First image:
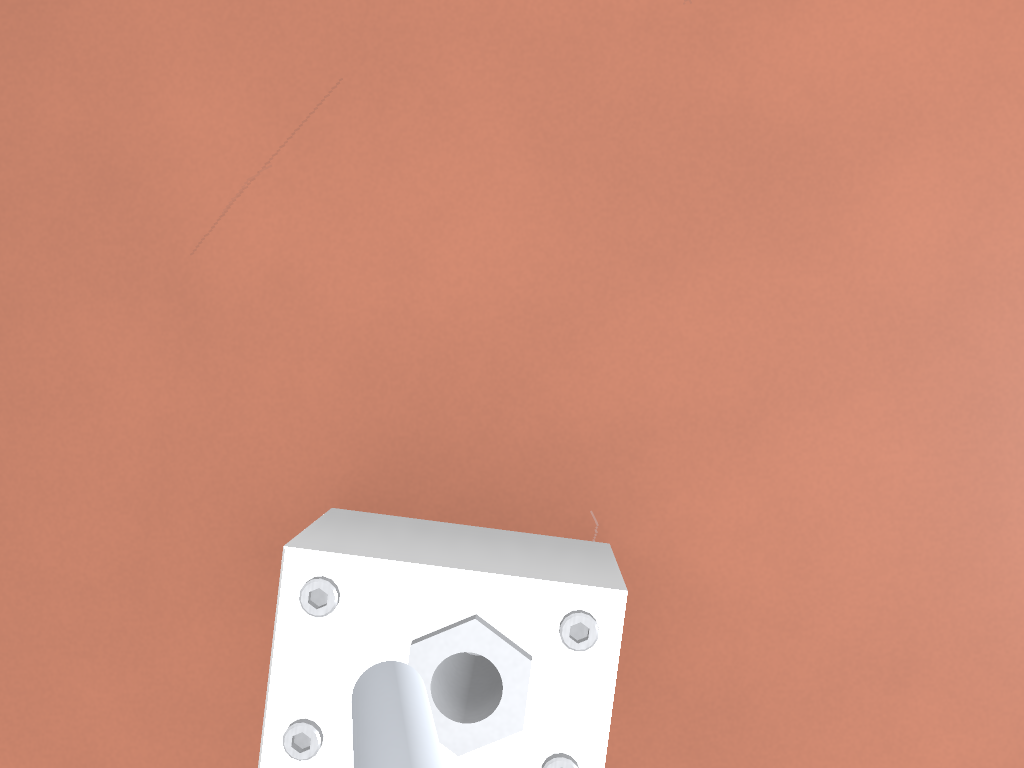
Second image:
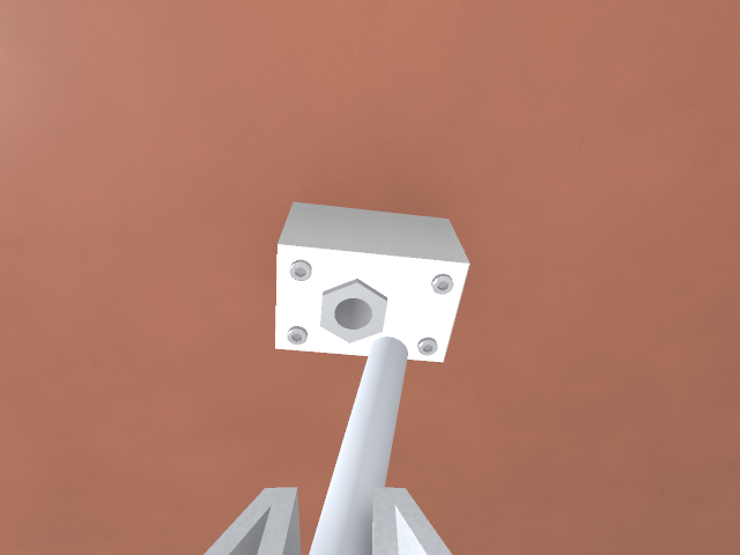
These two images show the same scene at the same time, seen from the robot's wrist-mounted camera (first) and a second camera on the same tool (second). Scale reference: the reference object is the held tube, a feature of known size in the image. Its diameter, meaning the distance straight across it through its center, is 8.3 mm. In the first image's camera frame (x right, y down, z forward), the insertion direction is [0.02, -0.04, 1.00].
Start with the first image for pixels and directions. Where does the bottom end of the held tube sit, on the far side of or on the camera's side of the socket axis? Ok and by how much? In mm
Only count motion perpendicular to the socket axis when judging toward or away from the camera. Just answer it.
0.5 mm to the camera's side
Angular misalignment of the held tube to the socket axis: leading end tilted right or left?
left
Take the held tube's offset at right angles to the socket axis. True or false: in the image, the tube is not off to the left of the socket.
False
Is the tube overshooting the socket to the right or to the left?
left
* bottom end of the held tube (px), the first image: [389, 697]
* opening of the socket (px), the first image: [466, 687]
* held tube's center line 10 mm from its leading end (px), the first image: [394, 735]
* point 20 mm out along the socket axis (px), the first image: [451, 762]
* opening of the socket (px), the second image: [353, 314]
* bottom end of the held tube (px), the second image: [389, 352]
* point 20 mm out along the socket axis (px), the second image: [352, 371]
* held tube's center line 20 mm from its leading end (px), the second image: [372, 422]
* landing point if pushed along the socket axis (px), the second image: [386, 323]
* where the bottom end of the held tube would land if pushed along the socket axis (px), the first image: [403, 664]
